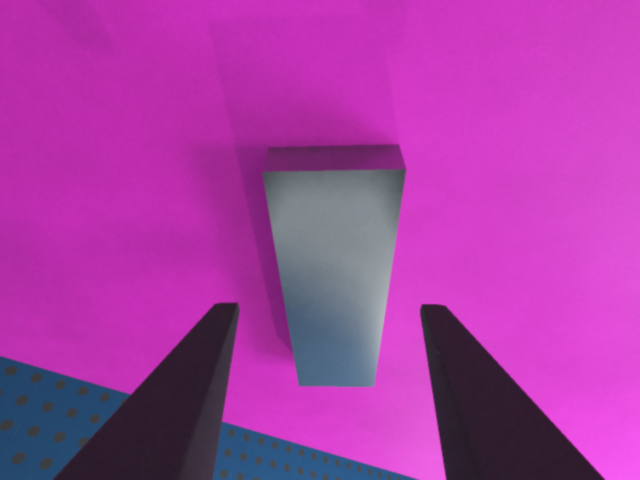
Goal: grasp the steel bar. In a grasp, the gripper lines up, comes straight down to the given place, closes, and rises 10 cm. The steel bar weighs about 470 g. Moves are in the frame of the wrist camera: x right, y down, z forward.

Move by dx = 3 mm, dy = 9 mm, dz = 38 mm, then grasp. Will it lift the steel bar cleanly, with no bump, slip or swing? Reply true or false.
true

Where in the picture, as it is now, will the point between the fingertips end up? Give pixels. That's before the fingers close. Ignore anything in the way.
(333, 311)
